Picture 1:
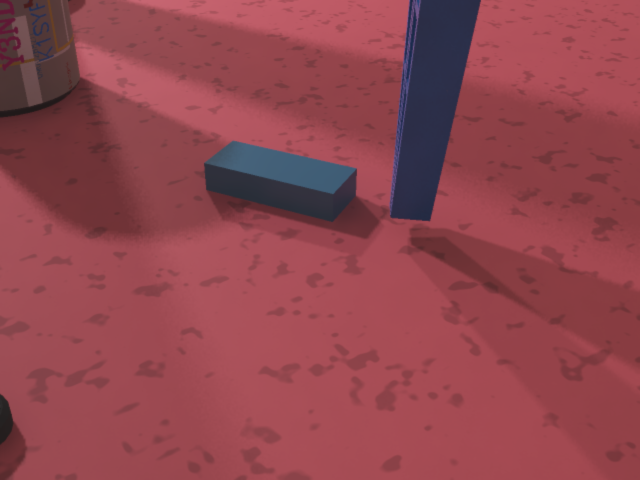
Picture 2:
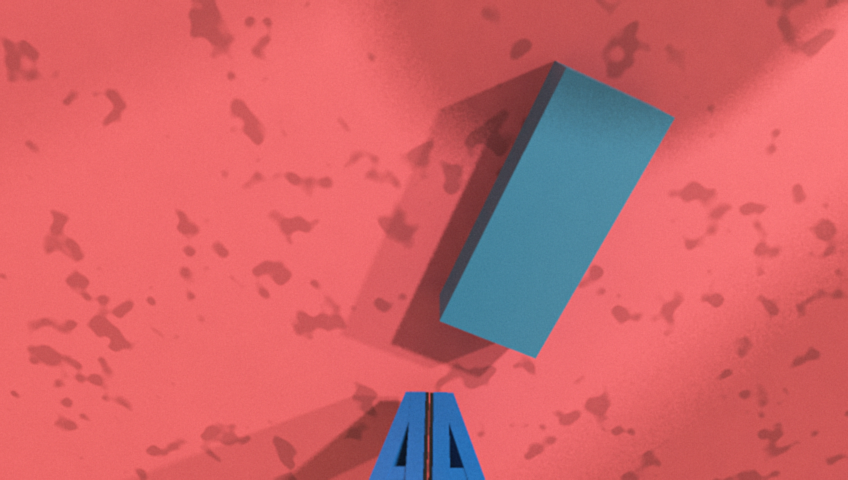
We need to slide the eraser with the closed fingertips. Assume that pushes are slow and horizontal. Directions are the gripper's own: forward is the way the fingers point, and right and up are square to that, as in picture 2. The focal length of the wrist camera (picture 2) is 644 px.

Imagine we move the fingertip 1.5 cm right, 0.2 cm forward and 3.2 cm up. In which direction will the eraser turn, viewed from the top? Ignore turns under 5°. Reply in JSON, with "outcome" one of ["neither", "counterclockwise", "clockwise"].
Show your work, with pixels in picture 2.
The push goes from (429, 417) to (497, 298).
In picture 2, it goes mostly up.
The center of mass is at (544, 215).
The push's line passes through the center of mass.
Pushing up, through the center of mass, slides it with almost no turn.
Answer: {"outcome": "neither"}

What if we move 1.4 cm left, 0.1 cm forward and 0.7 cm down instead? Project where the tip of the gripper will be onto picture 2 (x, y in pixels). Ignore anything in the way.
(372, 437)

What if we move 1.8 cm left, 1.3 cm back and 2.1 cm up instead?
(343, 375)

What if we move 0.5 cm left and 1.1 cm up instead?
(406, 380)

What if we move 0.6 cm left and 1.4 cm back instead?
(398, 458)

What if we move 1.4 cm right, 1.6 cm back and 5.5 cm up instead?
(508, 235)
